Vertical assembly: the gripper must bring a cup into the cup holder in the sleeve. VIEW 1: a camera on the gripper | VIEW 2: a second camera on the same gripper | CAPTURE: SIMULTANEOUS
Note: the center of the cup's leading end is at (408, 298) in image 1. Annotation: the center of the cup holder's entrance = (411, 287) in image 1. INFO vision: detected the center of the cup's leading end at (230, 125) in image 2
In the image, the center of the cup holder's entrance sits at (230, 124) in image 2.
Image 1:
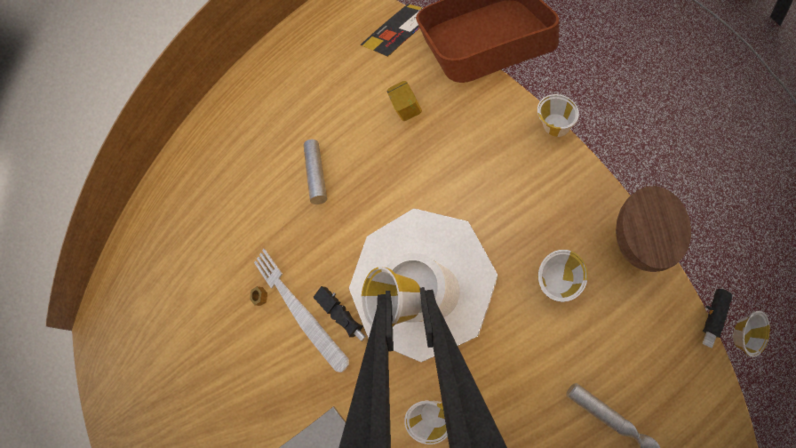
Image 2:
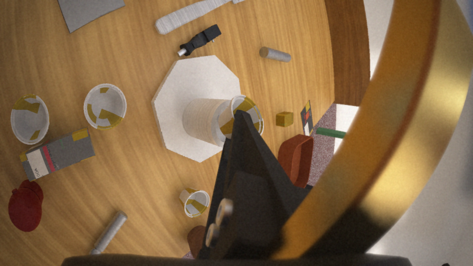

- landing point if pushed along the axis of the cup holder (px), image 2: (224, 124)
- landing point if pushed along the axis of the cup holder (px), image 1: (412, 299)
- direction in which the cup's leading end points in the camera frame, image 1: [0.77, 0.15, 0.62]
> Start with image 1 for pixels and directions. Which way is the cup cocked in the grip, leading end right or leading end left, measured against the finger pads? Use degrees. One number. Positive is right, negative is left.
49
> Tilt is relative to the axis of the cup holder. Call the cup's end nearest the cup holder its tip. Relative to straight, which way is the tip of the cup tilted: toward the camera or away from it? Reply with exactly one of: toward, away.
toward
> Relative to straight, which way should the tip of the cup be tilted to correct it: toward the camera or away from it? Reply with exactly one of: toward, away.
away
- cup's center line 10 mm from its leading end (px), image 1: (393, 299)
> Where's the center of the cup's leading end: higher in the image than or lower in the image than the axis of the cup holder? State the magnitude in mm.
lower, 6.5 mm
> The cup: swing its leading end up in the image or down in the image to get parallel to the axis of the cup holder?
down
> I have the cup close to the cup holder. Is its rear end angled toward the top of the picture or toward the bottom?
Bottom
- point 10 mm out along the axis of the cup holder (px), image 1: (404, 285)
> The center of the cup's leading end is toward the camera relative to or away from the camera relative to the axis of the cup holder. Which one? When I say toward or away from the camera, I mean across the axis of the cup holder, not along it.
toward
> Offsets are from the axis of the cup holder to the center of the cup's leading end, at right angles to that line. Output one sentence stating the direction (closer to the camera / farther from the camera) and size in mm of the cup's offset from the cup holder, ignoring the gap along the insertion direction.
The cup is 2.0 mm closer to the camera.
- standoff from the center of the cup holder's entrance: 6.6 mm
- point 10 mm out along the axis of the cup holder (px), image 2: (239, 126)
